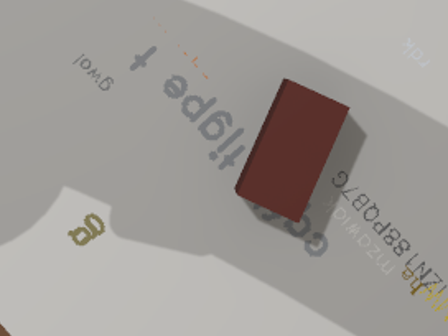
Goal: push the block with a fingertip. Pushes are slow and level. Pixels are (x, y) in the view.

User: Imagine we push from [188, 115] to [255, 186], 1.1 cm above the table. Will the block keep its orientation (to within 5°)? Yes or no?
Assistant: No
